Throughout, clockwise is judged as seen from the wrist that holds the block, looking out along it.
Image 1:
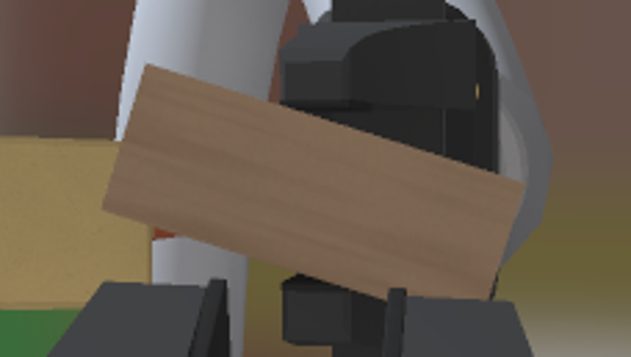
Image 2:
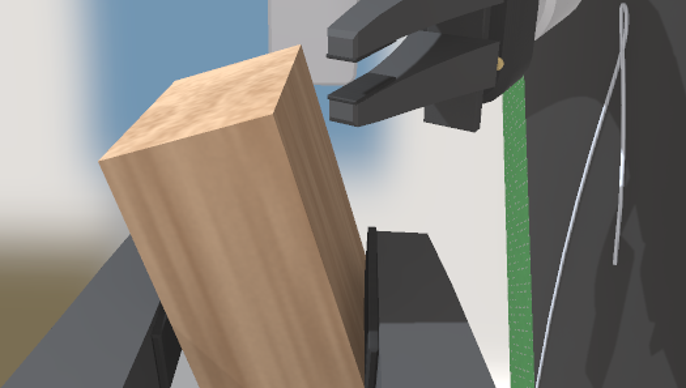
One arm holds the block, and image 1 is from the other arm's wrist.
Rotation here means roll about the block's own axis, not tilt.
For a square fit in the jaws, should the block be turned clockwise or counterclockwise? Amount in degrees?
clockwise, 18°
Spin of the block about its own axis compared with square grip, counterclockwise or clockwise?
counterclockwise
